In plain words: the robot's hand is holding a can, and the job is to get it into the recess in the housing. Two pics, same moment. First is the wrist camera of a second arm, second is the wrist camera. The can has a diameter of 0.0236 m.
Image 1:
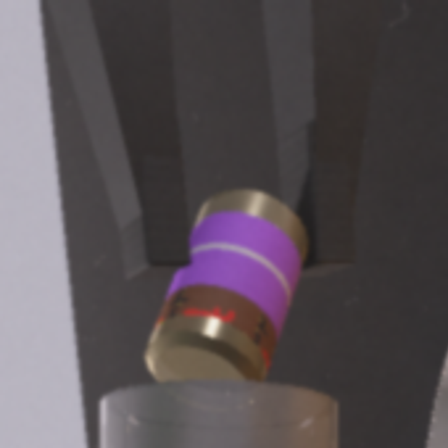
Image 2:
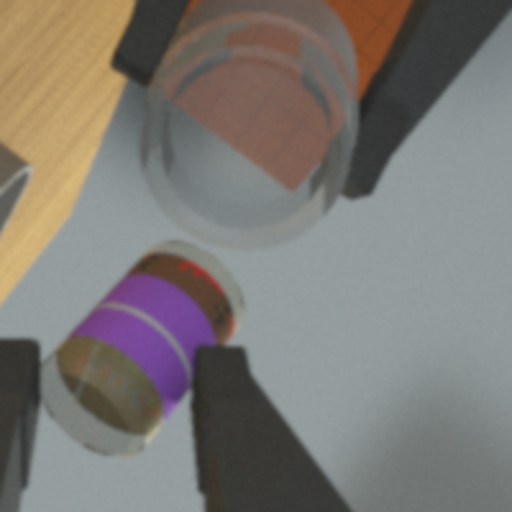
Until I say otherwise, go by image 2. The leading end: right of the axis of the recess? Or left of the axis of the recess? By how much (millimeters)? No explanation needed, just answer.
left, 3.3 mm
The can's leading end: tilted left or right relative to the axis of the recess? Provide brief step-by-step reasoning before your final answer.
Leading end at (197, 285)
30 mm back along its center line: (114, 381)
If it were straight, that would be at (177, 368)
The difference has a component of 60.7 px left
At about 5.59 px/mm, that's 60.7 / 5.59 = 10.9 mm
Its back end leans asin(10.9 / 30) = 21° that way, so its leading end points right
=> right
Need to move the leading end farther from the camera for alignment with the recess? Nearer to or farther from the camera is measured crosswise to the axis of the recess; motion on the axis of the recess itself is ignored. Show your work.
Image 2: leading end at (197, 285), recess at (243, 154)
Image 1: leading end at (200, 380), recess at (219, 406)
Let g be the gap along the axis, d the offset away from image 2's camera, and s the offset to the right in image 2
s ≈ -3.3 mm
In image 2 it looks 26.1 mm out along the axis: 0.37 g + 0.93 d + 0.02 s = 26.1
In image 1 it looks 5.1 mm out along the axis: 0.98 g - 0.19 d + 0.06 s = 5.1
Solving: g = 10.1 mm, d = 24.1 mm
=> no
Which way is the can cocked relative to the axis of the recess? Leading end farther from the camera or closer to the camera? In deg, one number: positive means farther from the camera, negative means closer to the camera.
-17
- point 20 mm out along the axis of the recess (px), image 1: (222, 290)
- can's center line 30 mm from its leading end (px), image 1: (243, 262)
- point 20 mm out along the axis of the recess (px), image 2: (234, 198)
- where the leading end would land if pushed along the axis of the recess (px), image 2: (202, 261)
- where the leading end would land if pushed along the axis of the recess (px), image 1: (199, 431)
